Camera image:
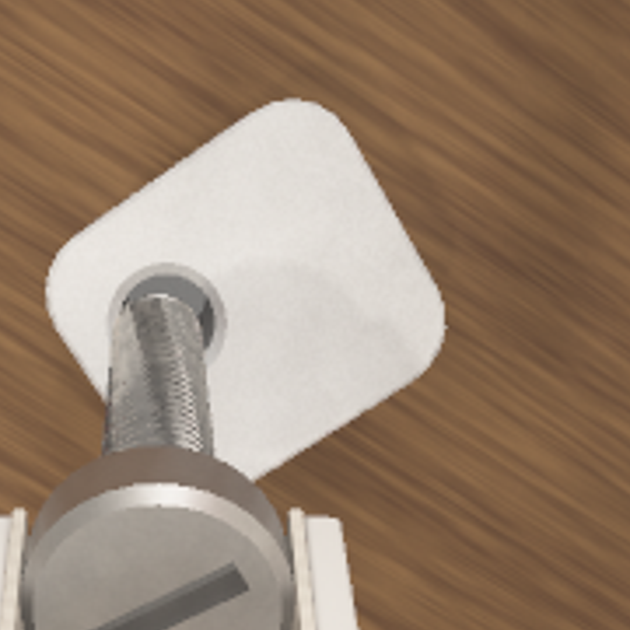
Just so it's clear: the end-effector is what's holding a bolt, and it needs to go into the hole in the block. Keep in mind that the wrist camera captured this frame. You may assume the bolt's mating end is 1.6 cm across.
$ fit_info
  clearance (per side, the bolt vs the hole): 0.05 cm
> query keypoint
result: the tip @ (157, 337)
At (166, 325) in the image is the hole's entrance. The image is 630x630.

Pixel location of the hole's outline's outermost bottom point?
(166, 373)

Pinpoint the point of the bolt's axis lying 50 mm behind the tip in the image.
(157, 459)

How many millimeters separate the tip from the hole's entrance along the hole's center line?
Can't tell exactly when looking along the axis: probably 0 to 13 mm. A look from the side would help.

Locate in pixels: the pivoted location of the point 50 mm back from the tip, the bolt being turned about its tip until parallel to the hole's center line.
(154, 387)

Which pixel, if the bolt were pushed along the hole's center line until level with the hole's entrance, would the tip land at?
(157, 335)

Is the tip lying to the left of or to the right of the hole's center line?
Left

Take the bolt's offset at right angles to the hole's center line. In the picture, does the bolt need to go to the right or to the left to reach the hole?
It needs to go to the right.

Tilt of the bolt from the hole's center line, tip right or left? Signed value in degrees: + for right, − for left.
0

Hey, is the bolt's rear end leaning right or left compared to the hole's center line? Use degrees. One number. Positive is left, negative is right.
0

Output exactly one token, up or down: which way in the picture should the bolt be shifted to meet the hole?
up

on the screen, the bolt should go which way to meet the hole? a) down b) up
b

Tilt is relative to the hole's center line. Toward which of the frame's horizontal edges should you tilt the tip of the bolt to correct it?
Toward the bottom edge

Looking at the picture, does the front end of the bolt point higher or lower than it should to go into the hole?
higher
